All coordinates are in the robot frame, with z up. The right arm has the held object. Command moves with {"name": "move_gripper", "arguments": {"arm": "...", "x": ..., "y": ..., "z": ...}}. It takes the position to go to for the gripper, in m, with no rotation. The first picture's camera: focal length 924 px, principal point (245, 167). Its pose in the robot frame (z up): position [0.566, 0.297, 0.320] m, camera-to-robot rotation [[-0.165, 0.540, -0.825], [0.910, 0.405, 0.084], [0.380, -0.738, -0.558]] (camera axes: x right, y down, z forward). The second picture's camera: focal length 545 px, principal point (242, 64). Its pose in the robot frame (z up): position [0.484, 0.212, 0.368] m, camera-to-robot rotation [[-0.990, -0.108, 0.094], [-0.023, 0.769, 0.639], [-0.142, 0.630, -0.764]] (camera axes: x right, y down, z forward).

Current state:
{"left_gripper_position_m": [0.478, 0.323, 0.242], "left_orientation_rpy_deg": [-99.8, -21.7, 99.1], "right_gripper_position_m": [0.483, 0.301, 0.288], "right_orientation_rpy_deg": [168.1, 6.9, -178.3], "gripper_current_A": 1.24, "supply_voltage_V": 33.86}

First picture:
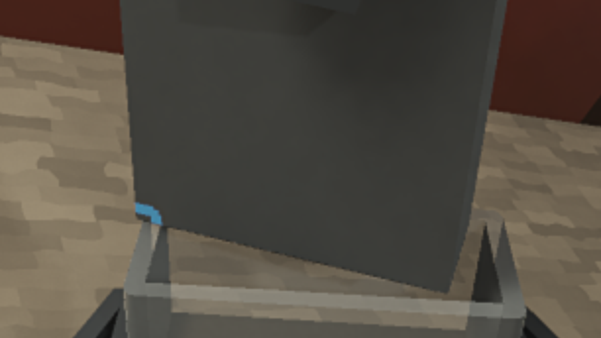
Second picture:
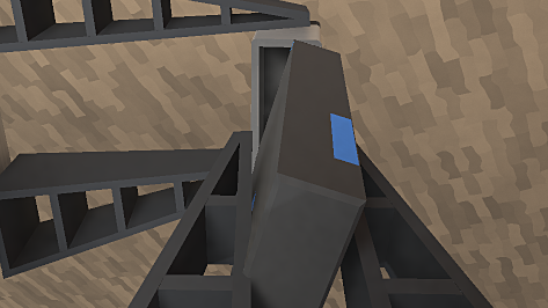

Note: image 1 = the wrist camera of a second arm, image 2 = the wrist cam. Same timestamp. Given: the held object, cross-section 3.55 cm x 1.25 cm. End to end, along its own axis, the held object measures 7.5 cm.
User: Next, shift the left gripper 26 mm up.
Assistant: {"name": "move_gripper", "arguments": {"arm": "left", "x": 0.478, "y": 0.323, "z": 0.268}}

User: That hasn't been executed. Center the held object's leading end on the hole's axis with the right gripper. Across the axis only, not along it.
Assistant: {"name": "move_gripper", "arguments": {"arm": "right", "x": 0.486, "y": 0.304, "z": 0.289}}
